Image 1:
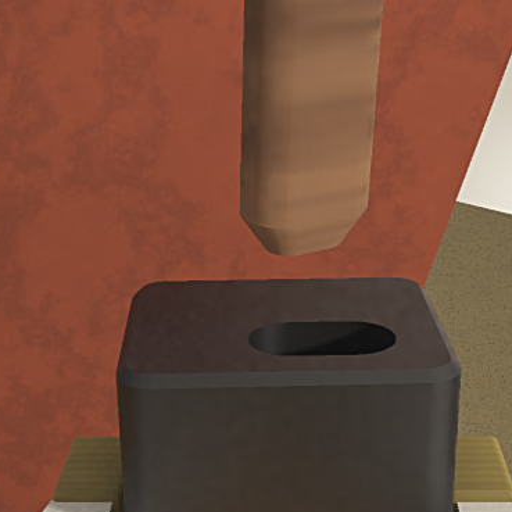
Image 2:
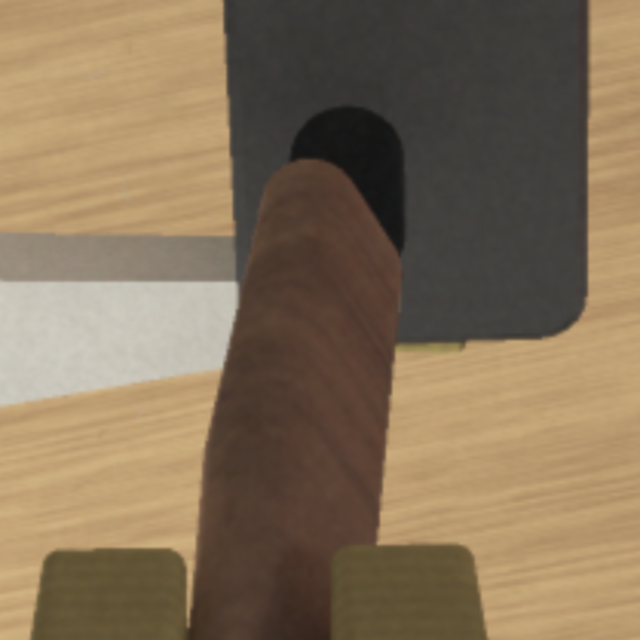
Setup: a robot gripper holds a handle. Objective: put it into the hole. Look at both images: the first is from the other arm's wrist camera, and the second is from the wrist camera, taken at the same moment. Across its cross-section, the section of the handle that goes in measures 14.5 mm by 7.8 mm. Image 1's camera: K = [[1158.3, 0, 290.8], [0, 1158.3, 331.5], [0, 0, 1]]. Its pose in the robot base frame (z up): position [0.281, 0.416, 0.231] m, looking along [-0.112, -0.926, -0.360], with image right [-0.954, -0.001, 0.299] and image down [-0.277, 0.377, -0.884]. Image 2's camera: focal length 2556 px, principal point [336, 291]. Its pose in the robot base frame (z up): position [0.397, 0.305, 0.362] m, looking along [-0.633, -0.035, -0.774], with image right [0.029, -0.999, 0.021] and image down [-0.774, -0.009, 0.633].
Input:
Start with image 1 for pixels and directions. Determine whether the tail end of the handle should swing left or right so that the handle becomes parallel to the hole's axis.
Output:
left

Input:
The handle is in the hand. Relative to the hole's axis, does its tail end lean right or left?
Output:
right

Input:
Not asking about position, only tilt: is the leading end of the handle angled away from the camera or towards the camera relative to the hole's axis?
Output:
away

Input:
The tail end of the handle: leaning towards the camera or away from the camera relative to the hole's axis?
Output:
towards

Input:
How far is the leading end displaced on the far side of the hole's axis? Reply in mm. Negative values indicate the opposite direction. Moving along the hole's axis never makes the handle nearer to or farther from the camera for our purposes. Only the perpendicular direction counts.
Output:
-1.5

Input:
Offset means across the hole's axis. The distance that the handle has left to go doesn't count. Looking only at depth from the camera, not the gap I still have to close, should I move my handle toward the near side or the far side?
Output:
Toward the far side.

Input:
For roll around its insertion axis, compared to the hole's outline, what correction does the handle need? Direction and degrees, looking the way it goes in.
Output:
Clockwise 29.7°

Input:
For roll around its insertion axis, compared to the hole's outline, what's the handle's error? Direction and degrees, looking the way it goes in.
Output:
Counterclockwise 29.7°
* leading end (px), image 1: [302, 243]
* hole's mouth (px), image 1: [321, 337]
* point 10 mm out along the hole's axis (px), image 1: [322, 252]
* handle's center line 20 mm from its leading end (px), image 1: [311, 56]
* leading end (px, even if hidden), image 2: [335, 218]
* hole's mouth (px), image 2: [348, 197]
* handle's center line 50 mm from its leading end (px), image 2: [287, 516]
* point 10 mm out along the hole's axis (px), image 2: [352, 238]
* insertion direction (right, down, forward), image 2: [-0.03, -0.37, 0.93]
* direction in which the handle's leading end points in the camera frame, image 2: [0.06, -0.41, 0.91]
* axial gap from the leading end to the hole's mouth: 11.4 mm
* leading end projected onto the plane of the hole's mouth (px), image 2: [331, 173]
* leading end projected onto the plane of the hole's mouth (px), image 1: [302, 343]

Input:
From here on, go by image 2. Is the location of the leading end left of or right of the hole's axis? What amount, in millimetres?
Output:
left, 1.2 mm
